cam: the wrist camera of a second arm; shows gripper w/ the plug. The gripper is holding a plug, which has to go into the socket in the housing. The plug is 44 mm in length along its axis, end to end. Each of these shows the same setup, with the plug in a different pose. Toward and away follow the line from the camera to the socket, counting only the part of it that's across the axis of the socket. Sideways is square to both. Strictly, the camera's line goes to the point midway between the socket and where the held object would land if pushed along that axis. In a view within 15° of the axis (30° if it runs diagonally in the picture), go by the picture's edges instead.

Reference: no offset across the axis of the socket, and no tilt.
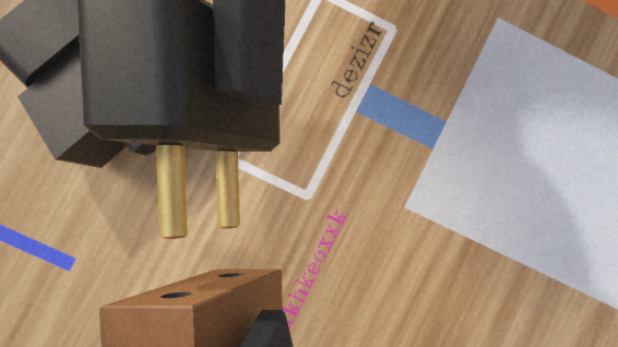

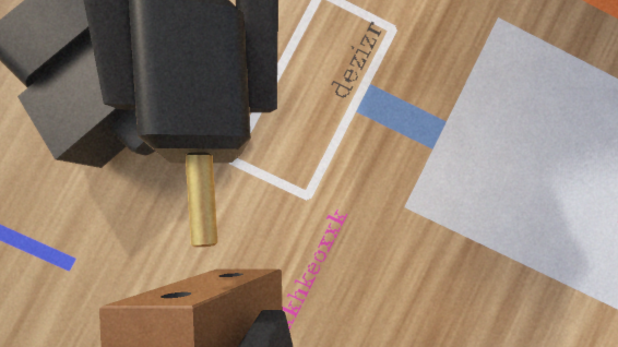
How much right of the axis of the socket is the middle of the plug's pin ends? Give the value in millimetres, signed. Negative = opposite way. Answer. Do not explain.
0.1

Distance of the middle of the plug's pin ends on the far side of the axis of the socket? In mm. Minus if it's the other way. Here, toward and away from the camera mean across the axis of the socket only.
-0.1

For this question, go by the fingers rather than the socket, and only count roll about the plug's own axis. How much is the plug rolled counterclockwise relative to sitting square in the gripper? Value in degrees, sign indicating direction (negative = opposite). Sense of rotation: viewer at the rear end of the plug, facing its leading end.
0

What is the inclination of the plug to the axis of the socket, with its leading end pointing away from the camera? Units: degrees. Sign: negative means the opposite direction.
-2

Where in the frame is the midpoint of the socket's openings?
[206, 284]

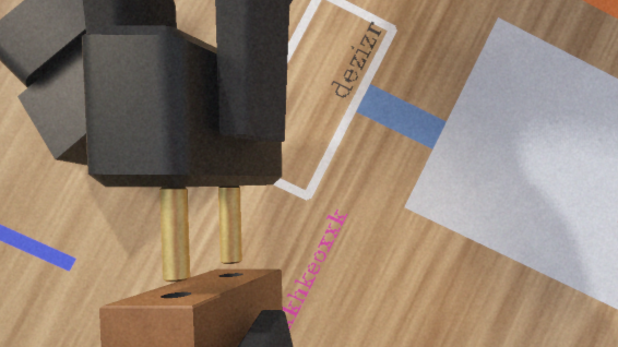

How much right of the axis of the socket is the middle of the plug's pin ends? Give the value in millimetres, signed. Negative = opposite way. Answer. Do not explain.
0.2

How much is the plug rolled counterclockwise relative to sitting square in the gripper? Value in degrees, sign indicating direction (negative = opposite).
0

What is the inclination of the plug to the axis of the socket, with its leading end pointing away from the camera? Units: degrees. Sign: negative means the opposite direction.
0

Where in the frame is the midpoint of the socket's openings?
[206, 284]

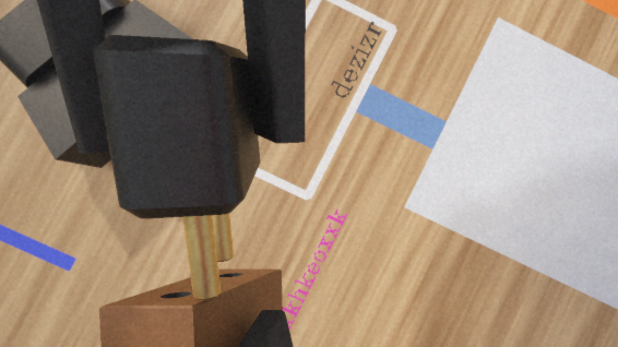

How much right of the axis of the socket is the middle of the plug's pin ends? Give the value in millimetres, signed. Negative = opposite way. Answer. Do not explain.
1.7

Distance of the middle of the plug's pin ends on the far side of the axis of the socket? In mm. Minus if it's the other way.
-5.3

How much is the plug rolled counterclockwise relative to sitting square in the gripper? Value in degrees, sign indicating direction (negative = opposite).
-17

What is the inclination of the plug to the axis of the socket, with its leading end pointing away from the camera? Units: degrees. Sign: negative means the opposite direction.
11

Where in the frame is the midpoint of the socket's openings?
[206, 284]

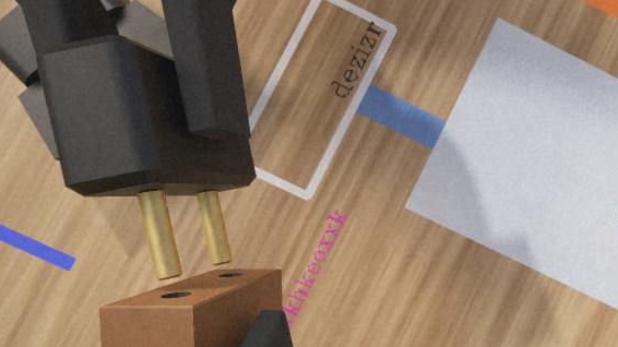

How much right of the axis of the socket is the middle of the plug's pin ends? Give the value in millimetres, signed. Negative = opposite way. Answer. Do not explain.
-1.2

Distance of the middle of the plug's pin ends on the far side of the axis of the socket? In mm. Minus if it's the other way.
5.1

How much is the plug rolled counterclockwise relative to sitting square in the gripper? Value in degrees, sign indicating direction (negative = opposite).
-3

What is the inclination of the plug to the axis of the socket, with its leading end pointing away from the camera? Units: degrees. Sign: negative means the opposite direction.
-7

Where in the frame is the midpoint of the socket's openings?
[206, 284]

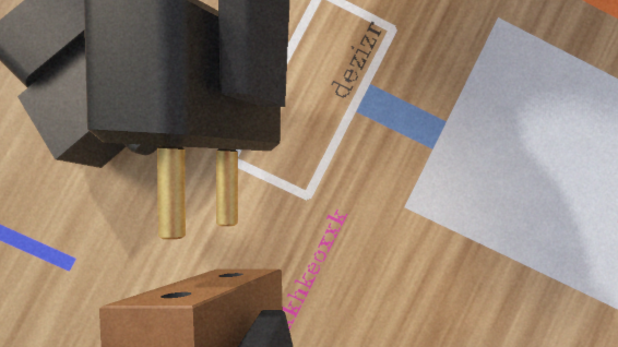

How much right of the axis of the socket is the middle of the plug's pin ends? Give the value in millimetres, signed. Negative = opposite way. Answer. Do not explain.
-0.4

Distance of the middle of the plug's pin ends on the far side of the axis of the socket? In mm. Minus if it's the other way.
3.4

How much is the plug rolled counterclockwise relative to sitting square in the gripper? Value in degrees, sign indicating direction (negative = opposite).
0

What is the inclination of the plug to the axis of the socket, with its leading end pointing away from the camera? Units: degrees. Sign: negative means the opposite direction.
3

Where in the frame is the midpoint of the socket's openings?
[206, 284]

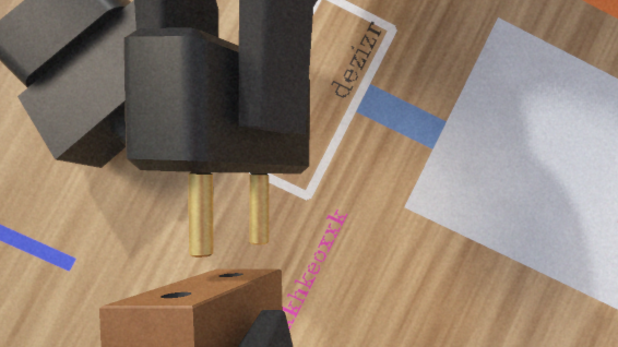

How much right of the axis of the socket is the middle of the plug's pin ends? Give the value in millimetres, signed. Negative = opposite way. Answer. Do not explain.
5.2

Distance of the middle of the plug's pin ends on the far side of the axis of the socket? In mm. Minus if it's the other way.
9.3

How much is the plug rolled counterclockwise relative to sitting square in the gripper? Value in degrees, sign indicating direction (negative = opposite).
0

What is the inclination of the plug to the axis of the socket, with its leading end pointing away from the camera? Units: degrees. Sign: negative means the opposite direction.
1

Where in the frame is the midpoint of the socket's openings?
[206, 284]

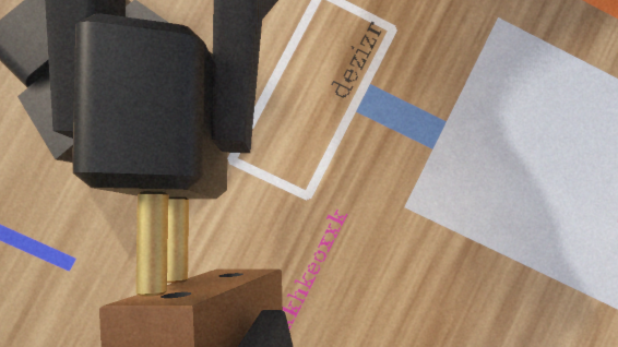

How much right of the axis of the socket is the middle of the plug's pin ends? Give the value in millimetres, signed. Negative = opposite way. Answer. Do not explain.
-6.9

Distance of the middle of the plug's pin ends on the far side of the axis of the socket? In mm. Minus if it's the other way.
-6.4

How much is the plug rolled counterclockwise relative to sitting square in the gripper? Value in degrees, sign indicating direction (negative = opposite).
0

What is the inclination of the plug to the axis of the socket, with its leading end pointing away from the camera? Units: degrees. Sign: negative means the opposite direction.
-4

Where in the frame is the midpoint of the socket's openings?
[206, 284]
